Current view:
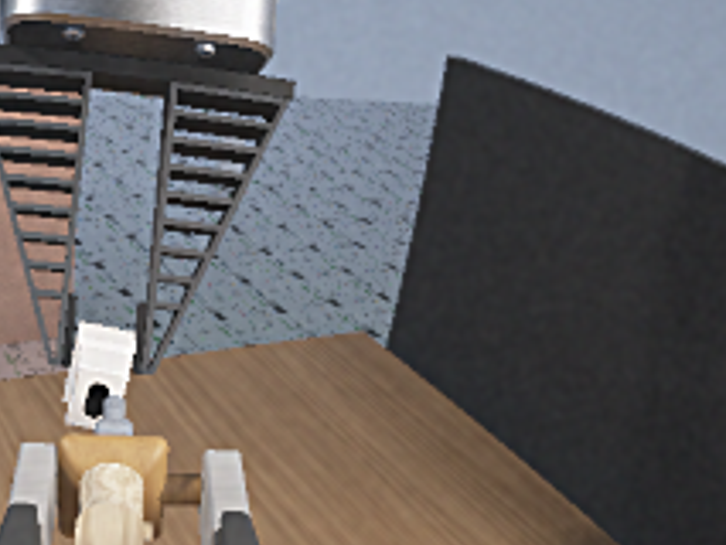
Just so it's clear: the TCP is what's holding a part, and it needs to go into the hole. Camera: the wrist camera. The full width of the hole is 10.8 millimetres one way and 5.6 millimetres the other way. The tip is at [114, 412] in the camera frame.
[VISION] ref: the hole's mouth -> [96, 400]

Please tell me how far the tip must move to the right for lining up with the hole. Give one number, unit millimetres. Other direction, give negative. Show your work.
Tip at [114, 412], hole at [96, 400]
Gap along the axis ≈ 7.8 mm
Pushed straight in, it lands at [115, 396]
Its miss has a component of 18.2 px to the right
Scale that way ≈ 3.91 px/mm
Offset = 18.2 / 3.91 = 4.7 mm
So: -4.7

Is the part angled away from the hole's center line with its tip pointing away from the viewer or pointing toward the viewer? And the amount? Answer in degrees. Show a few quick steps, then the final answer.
If it were straight, the part would be seen about 31° from end-on
It's seen about 31° from end-on
Its rear end leans 31 - 31 = 0°
So: 0 degrees

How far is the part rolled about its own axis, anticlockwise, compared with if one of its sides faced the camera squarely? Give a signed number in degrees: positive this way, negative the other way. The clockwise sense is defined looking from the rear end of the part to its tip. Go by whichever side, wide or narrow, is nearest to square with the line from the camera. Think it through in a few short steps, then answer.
Across its tip, its midline runs from [104, 411] to [124, 412]
Square to the camera, that would run from [104, 411] to [124, 412]
So it's rolled about 0°
So: 0

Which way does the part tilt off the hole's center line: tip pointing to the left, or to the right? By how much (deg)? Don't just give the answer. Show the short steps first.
Tip at [114, 412]
50 mm back along its center line: [109, 539]
If it were straight, that would be at [108, 539]
The difference has a component of 1.9 px to the right
At about 4.99 px/mm, that's 1.9 / 4.99 = 0.4 mm
Its rear end leans asin(0.4 / 50) = 0° that way
So: 0 degrees

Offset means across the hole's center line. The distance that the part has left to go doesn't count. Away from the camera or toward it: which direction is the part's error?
Toward the camera.

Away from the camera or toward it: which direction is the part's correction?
Away from the camera.
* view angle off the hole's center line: 30 degrees
